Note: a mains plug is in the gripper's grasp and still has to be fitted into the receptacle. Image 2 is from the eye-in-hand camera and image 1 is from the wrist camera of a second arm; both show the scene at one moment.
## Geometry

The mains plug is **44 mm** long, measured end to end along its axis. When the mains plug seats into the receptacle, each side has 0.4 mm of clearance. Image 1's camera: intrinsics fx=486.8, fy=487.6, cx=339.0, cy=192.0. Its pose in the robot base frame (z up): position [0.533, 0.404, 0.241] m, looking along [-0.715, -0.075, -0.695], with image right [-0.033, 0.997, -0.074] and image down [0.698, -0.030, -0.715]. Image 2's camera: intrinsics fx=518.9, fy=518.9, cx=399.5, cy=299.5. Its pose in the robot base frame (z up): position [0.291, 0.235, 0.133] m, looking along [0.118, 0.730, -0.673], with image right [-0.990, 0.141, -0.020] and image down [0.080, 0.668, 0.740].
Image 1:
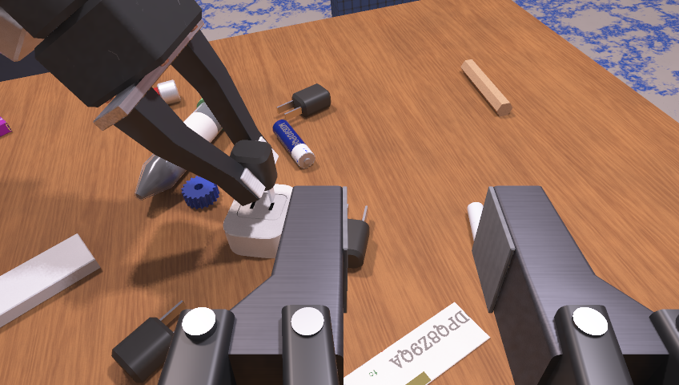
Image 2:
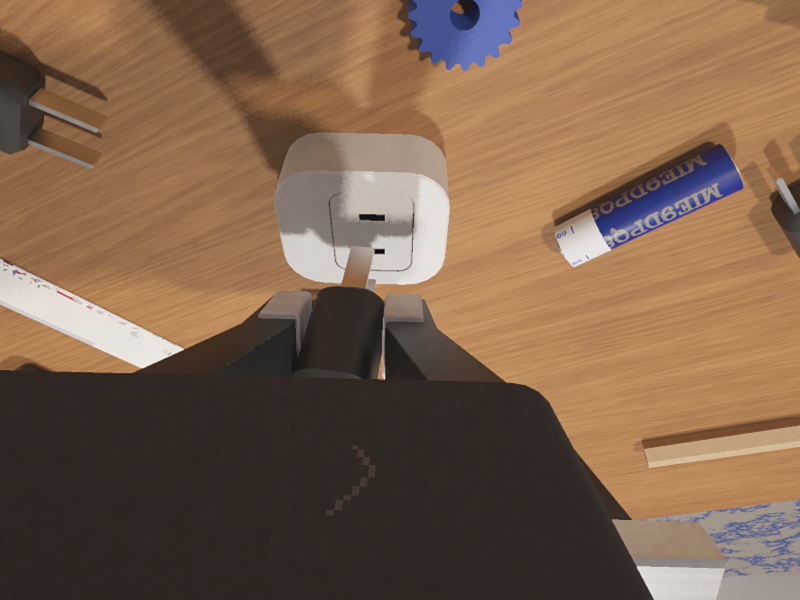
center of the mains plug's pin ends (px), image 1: [263, 198]
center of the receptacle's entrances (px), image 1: [262, 205]
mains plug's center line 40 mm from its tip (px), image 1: [251, 154]
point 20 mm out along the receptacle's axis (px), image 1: [256, 183]
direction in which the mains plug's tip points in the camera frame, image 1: [0.05, 0.63, 0.77]
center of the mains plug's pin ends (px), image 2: [364, 264]
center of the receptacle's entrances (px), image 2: [372, 234]
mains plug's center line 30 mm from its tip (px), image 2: [343, 352]
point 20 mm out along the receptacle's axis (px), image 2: [368, 285]
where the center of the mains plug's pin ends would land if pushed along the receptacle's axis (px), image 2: [366, 242]
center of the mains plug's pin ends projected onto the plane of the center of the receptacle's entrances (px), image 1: [265, 208]
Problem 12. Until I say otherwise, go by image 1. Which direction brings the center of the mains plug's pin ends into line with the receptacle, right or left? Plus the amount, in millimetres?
left, 1.9 mm
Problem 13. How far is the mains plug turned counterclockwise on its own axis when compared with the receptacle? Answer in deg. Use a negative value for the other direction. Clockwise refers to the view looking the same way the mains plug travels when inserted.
0
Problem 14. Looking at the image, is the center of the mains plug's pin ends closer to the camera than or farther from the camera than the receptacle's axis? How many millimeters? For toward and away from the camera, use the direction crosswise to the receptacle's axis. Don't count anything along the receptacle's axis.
closer, 3.1 mm
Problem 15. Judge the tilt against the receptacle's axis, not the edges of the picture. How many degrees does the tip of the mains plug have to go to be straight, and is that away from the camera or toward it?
7°, toward the camera
